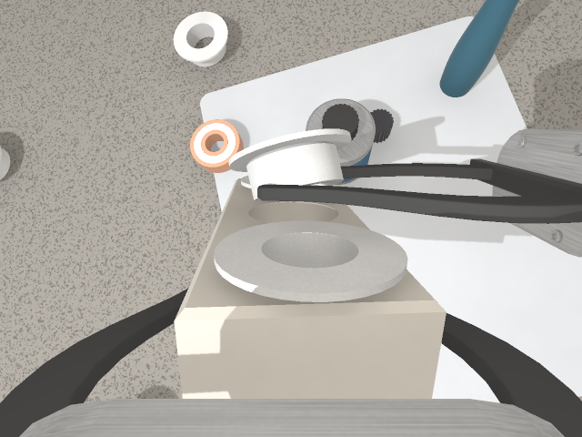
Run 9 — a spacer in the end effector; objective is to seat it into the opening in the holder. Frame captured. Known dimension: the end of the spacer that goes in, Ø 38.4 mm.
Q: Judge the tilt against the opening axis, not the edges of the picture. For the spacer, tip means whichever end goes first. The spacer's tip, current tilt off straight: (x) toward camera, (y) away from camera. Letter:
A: x
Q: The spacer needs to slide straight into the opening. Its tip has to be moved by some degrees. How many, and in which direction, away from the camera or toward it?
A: 17 degrees, away from the camera.
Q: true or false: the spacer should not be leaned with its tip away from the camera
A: false
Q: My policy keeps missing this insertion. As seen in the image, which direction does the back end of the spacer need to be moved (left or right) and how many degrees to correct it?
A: Right, 14 degrees
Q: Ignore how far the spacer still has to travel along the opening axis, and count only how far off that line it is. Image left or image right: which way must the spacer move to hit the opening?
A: Image left
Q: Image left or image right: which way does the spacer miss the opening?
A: Image right
